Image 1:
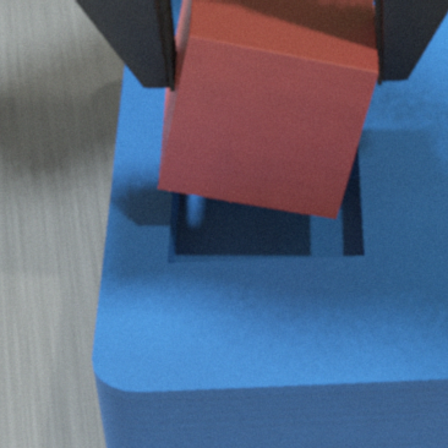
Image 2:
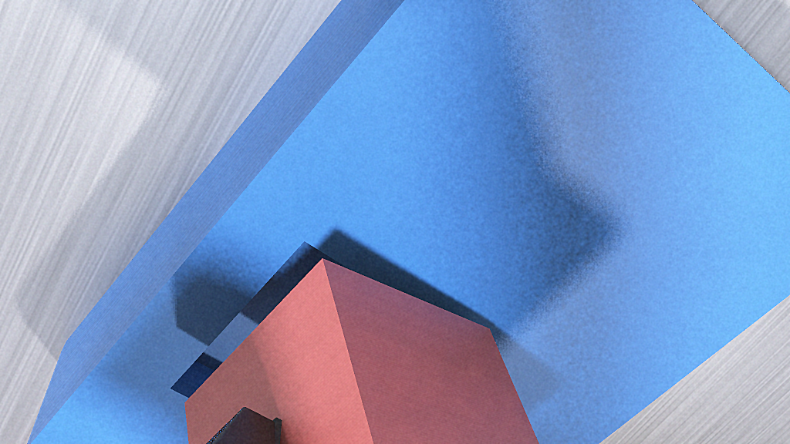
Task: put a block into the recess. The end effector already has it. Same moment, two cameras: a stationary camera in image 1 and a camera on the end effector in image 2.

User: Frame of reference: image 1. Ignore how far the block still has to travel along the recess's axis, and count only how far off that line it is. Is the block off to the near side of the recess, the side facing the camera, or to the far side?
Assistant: far
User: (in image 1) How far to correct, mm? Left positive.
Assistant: -2.0 mm
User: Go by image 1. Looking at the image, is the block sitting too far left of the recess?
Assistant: Yes
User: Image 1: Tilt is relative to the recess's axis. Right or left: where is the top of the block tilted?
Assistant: right
